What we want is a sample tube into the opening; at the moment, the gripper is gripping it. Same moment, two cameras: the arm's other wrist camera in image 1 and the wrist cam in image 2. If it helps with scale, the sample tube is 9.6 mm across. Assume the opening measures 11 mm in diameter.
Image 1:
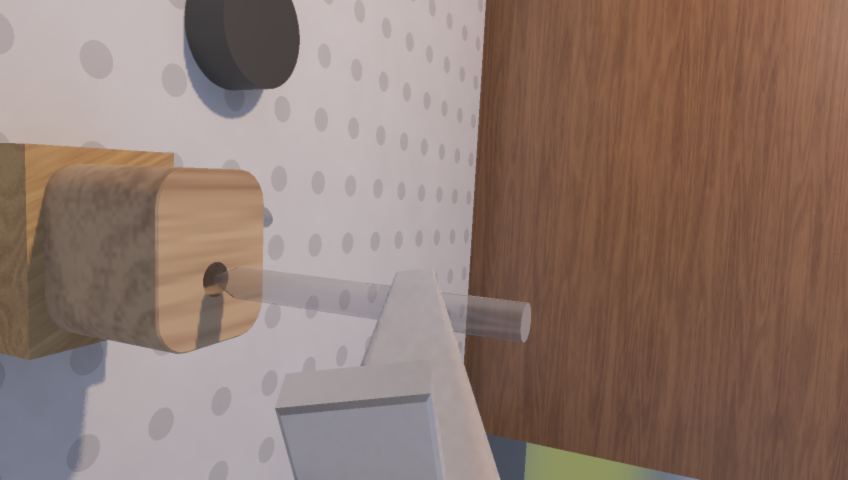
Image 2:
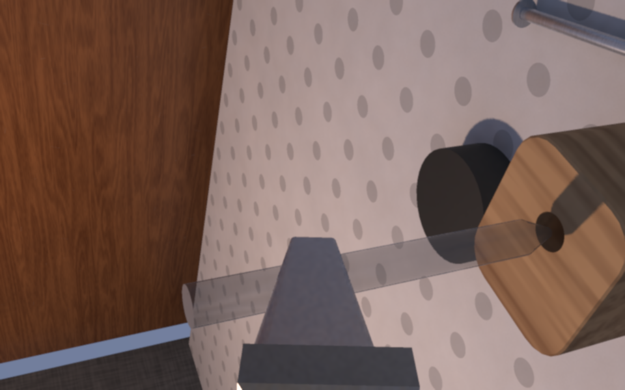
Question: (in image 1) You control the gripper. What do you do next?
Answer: It's lined up and straight, so slide it straight in.
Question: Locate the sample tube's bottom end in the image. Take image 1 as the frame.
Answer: [216, 279]
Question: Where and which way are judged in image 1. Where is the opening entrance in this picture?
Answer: [216, 279]
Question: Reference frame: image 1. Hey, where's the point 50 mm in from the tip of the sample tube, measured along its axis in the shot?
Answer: [357, 299]
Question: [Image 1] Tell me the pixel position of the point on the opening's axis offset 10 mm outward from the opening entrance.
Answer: [241, 282]
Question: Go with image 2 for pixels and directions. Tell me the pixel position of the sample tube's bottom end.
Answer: [549, 232]
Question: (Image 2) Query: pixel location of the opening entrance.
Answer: [549, 232]
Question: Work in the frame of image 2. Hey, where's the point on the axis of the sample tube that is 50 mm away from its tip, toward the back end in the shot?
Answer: [383, 266]
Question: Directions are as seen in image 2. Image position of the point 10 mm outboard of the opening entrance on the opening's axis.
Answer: [519, 238]
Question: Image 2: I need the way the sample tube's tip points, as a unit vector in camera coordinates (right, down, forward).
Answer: [0.91, -0.14, 0.38]
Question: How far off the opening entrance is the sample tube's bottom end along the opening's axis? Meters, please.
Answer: 0.0002 m
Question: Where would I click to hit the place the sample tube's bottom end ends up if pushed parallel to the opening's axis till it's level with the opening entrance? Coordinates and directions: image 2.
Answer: [549, 232]
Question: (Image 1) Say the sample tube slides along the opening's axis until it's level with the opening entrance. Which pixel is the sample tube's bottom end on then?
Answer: [216, 279]
